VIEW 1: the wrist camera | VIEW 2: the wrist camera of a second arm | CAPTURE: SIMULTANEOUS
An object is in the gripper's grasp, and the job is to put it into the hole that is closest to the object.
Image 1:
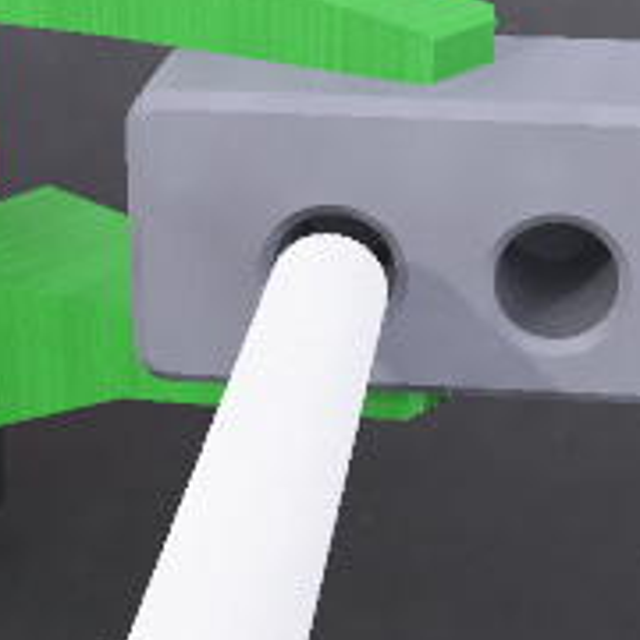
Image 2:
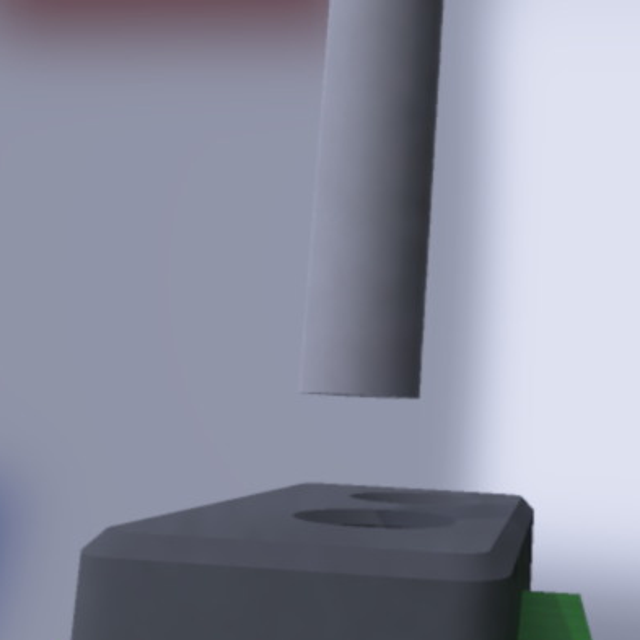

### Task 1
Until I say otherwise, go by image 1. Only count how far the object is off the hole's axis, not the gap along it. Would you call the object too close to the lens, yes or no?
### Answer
Yes
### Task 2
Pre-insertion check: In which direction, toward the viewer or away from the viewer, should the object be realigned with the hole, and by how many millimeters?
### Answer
Away from the viewer, 2.7 mm
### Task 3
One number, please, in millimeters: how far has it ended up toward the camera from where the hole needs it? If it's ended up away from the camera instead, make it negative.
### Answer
+2.7 mm
